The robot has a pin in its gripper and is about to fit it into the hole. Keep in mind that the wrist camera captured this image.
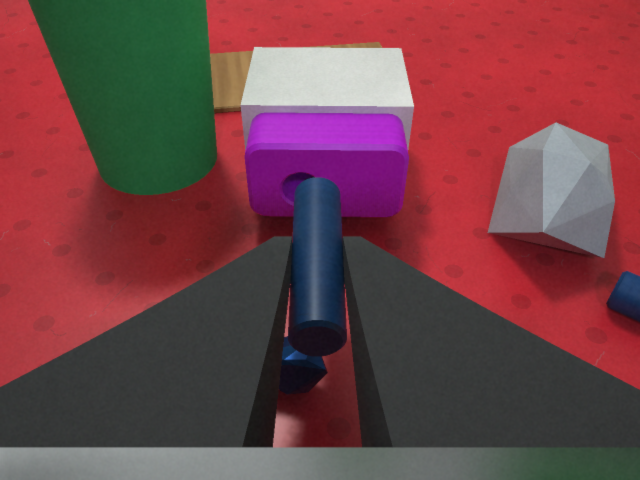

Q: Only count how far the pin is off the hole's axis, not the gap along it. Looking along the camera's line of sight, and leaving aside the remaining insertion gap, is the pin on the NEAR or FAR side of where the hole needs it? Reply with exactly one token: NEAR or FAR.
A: NEAR

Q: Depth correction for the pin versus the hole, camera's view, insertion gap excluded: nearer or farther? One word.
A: farther

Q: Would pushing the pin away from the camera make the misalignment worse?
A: No

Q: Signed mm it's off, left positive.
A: -5 mm

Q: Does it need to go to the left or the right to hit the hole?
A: left

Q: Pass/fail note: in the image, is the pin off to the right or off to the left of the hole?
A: Off to the right
